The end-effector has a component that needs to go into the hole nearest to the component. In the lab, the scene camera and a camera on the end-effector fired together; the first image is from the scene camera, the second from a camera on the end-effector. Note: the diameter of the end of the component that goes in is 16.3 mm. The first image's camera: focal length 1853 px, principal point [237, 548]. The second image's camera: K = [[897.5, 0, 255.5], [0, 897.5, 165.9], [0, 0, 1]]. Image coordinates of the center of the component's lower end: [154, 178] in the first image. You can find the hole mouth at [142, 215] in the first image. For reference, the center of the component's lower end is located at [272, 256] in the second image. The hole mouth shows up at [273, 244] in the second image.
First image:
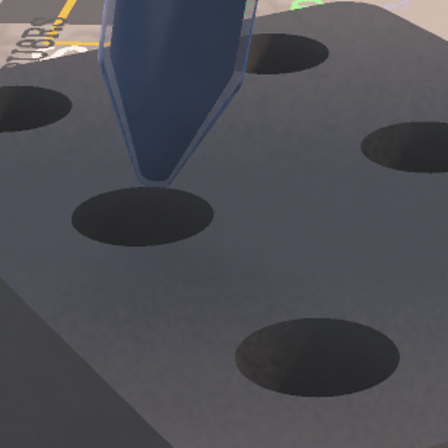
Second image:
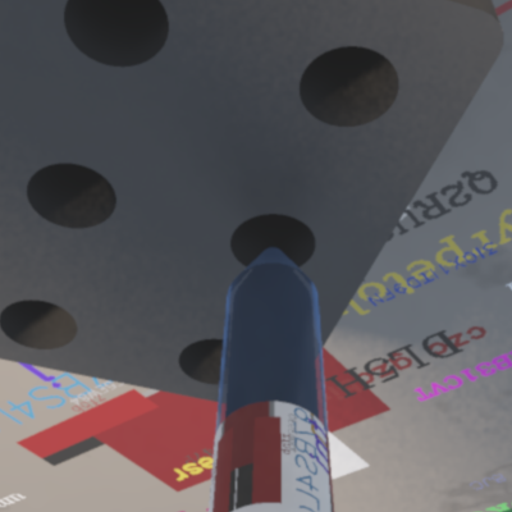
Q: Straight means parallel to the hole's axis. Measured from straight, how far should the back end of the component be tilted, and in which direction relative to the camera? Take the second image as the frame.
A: 14°, away from the camera
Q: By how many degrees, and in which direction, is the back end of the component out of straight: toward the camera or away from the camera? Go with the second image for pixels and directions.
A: 14°, toward the camera
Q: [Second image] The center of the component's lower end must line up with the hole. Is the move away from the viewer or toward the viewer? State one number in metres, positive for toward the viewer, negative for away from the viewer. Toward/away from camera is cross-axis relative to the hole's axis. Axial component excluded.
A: -0.002
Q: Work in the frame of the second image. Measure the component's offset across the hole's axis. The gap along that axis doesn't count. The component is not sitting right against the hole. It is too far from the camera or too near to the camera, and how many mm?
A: Too near to the camera, by 2 mm.
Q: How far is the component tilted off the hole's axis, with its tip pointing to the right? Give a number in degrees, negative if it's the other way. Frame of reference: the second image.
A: 0
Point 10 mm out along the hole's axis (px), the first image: [138, 135]
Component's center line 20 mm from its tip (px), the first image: [177, 22]
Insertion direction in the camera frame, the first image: [0.02, 0.82, 0.57]
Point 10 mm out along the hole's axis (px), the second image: [273, 282]
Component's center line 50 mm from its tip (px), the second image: [271, 448]
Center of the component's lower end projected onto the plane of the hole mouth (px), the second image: [272, 236]
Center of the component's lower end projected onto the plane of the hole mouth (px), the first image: [156, 220]
